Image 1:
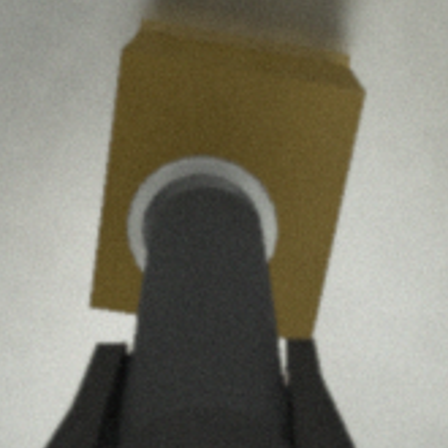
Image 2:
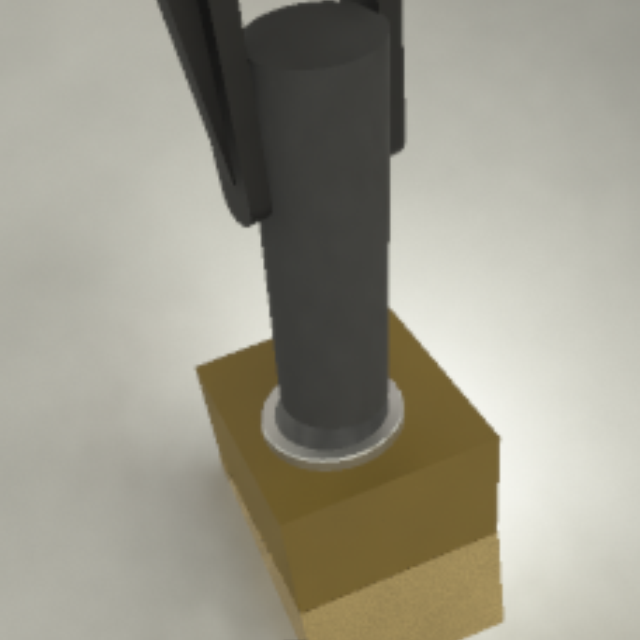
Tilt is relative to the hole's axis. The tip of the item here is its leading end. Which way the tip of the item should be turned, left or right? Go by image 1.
It should be turned to the right.

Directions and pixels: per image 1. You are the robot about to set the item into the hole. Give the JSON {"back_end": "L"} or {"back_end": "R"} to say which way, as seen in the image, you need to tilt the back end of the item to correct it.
{"back_end": "L"}

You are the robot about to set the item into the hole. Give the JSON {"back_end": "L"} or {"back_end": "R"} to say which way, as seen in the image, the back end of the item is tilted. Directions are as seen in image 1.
{"back_end": "R"}

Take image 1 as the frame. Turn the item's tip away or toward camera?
away

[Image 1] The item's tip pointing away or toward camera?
toward

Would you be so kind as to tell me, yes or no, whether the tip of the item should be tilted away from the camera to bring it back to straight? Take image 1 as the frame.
Yes

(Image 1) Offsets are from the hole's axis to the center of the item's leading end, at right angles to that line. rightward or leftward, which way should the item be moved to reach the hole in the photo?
leftward

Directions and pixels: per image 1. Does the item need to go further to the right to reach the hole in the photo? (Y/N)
N

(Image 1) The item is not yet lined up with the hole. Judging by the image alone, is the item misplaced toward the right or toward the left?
Toward the right
